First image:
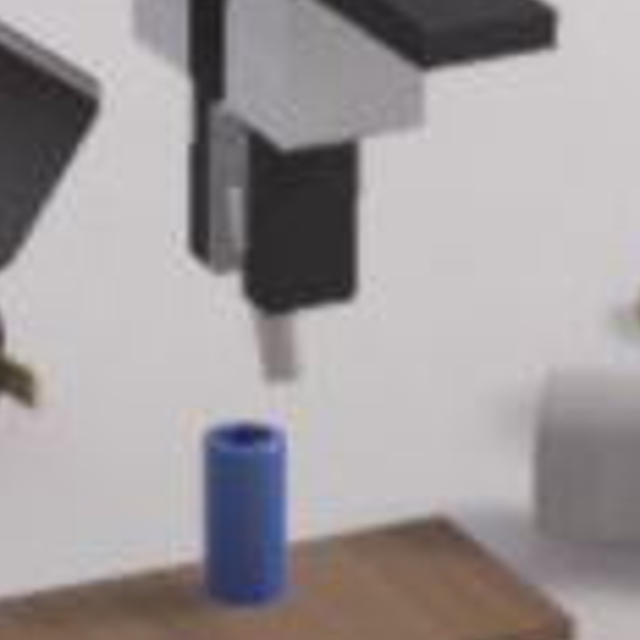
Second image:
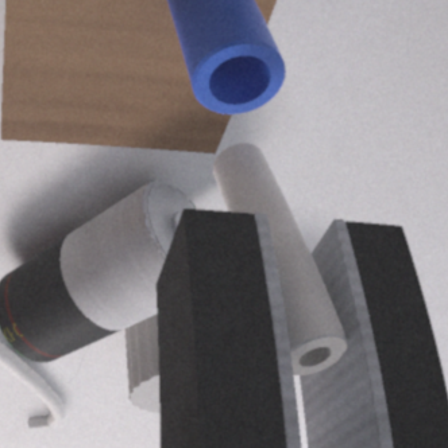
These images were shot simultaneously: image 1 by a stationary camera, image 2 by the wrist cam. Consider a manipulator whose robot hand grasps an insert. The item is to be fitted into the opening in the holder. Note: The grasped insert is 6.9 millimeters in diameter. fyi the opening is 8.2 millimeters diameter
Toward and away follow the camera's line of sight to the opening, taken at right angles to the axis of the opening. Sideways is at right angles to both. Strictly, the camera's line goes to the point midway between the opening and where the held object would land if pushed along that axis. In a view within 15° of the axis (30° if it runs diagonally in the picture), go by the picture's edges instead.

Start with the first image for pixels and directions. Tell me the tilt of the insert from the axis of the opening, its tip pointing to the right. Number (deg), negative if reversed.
10

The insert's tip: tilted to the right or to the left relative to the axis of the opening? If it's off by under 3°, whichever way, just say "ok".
Right

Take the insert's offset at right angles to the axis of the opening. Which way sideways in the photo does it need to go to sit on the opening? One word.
left

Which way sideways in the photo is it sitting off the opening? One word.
right

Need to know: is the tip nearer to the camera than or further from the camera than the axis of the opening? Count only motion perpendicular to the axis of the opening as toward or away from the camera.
Further

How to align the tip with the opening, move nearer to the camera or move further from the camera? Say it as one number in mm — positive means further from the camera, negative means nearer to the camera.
-3

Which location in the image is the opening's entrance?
(243, 435)

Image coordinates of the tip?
(286, 374)

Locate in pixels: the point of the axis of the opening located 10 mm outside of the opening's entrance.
(242, 370)

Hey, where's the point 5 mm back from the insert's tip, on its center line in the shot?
(280, 342)

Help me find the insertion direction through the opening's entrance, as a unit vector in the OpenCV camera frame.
[0.02, 0.89, 0.45]

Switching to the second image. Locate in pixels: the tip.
(238, 165)

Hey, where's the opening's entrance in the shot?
(240, 80)

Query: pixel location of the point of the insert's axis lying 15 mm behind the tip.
(276, 252)

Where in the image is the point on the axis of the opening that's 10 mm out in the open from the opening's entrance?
(259, 137)

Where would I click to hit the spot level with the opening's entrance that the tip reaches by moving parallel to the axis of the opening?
(226, 119)

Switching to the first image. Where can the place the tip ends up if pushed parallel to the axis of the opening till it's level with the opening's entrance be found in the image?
(286, 427)
